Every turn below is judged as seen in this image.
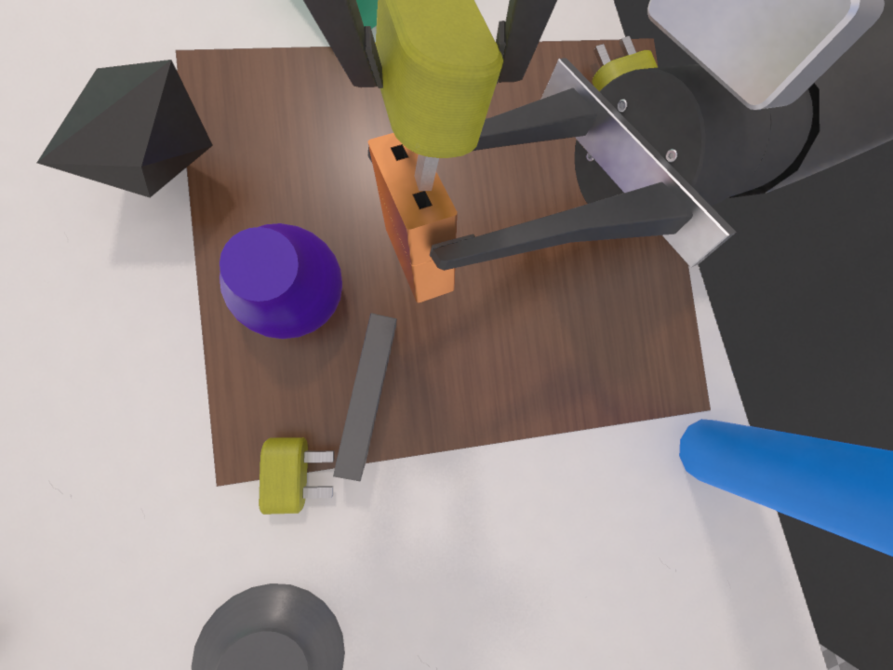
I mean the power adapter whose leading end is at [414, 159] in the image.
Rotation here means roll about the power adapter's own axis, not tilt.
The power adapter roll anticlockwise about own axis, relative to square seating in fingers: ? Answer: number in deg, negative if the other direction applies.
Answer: 14
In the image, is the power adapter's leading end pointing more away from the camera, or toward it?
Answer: away
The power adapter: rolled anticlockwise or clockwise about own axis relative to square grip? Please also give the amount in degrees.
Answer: 14° anticlockwise
